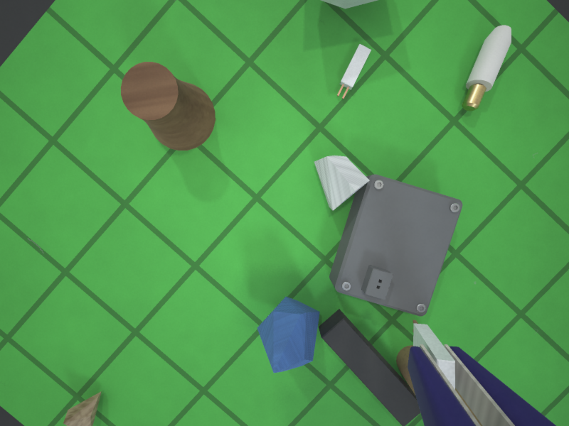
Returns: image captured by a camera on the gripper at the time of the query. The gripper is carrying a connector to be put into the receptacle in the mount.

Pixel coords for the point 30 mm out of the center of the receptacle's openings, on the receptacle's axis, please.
(404, 306)
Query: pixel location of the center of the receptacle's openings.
(379, 284)
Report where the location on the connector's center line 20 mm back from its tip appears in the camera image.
(431, 352)
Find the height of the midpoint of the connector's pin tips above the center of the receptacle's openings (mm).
41.3
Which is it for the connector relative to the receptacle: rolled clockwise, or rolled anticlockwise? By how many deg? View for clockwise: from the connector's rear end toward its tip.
Unclear from this view: somewhere between 11 deg anticlockwise and 40 deg anticlockwise. I'd look again from closer, or from another side.
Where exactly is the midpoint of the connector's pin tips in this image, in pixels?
(414, 325)
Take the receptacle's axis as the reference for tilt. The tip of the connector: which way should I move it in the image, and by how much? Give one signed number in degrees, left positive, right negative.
12°
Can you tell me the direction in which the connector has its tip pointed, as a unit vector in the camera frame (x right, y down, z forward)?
[0.21, 0.00, 0.98]
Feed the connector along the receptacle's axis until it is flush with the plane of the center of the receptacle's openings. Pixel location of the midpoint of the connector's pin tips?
(377, 289)
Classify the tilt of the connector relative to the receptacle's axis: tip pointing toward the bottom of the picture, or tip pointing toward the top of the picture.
down
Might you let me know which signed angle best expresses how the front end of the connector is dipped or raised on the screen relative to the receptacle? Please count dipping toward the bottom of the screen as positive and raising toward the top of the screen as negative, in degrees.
+3°
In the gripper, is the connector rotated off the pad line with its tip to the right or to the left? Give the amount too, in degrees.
12 deg right
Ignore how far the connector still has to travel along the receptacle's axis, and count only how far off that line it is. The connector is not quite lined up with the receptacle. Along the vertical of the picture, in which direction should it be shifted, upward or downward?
Upward
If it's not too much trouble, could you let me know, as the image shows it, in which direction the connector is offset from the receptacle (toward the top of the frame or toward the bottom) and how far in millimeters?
Toward the bottom of the frame, 2.8 mm
